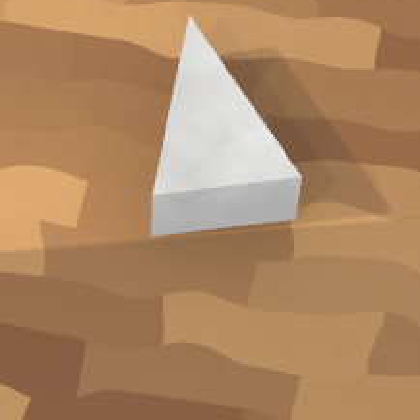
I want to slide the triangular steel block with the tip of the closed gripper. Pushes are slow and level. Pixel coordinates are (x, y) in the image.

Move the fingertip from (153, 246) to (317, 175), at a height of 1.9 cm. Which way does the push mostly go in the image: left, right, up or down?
right

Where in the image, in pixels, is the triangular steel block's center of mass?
(212, 148)

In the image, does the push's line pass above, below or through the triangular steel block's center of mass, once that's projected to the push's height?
Below it

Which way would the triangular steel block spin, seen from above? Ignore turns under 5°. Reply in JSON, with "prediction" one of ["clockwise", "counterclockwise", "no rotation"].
{"prediction": "counterclockwise"}
